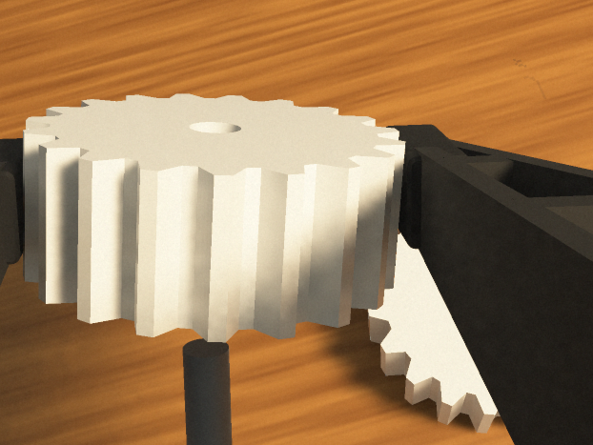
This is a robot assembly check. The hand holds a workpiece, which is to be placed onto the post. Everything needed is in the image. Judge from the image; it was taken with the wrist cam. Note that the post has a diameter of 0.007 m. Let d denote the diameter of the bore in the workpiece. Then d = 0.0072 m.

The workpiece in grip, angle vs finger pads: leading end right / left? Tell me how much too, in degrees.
4.1° left
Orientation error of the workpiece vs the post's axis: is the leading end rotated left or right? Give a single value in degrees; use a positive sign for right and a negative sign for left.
-4.1
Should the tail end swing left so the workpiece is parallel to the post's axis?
Yes
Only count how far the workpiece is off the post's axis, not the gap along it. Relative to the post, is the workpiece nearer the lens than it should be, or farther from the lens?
Nearer
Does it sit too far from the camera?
No.
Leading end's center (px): [209, 266]
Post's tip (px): [205, 347]
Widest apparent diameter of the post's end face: 46 px
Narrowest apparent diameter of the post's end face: 19 px
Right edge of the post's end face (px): [228, 346]
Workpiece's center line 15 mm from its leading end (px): [213, 163]
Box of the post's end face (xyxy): [182, 338, 228, 357]
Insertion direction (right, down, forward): [0.03, 0.98, 0.22]
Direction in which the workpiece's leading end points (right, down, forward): [-0.04, 0.98, 0.21]
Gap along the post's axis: 15 mm
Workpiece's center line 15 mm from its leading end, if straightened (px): [205, 163]
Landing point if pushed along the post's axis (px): [212, 362]
